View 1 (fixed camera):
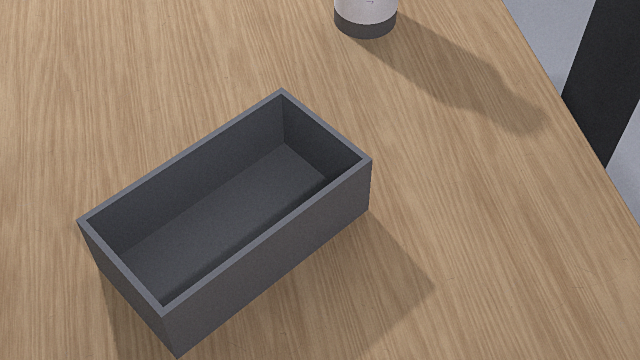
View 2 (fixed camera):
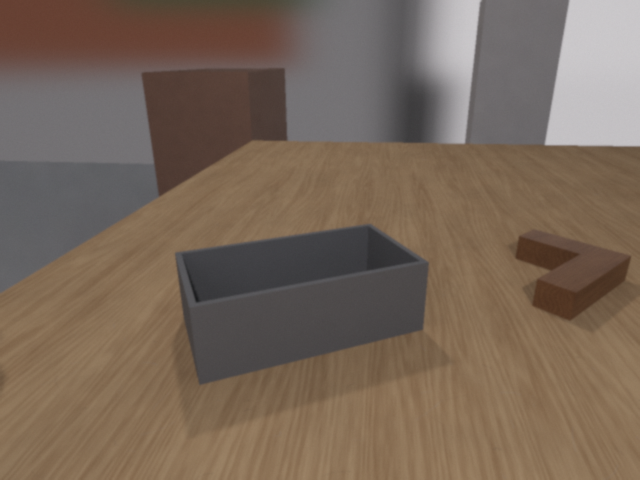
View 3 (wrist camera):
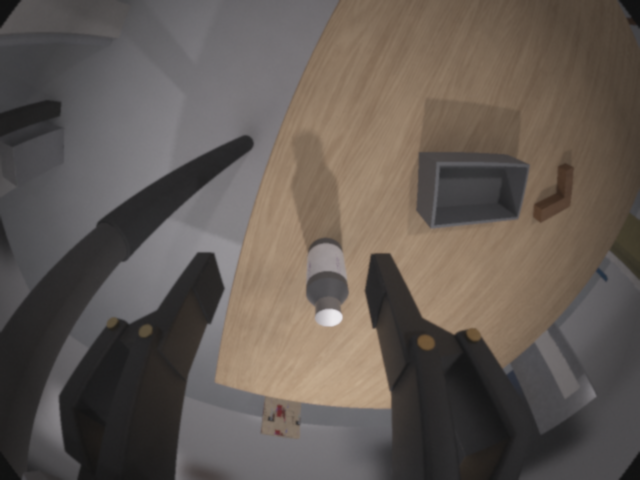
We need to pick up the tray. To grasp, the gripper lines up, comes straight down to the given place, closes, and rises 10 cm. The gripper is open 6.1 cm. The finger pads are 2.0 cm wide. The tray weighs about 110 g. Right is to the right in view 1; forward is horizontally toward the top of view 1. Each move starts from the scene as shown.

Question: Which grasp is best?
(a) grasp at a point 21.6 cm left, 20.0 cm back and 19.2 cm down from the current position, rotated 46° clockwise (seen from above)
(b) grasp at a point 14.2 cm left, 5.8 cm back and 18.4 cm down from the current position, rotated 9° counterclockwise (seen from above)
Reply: (b)

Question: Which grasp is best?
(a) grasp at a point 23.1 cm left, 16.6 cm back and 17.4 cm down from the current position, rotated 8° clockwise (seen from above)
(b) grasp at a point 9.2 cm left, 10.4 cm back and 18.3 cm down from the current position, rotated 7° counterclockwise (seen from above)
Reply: (a)

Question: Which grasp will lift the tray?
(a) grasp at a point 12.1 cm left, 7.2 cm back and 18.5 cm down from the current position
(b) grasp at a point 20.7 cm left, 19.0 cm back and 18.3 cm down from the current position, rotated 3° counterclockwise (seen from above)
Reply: (a)

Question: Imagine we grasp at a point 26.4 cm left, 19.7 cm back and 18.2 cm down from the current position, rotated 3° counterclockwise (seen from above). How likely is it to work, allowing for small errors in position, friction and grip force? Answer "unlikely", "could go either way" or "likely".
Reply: unlikely

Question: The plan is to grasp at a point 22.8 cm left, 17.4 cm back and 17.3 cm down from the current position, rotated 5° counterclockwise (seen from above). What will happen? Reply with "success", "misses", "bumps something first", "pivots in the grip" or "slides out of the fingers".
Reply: success

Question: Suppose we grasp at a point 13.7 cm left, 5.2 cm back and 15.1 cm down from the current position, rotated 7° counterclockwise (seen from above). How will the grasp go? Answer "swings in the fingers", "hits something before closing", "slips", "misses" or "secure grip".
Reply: misses

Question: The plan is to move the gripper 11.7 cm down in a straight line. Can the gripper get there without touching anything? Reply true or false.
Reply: true

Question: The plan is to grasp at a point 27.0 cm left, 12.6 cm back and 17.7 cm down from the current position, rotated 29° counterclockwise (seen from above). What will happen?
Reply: A finger catches its edge, and pushes it aside.

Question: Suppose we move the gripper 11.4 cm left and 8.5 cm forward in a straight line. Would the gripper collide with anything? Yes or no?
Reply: No

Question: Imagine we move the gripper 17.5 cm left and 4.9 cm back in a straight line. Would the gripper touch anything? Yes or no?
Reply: No
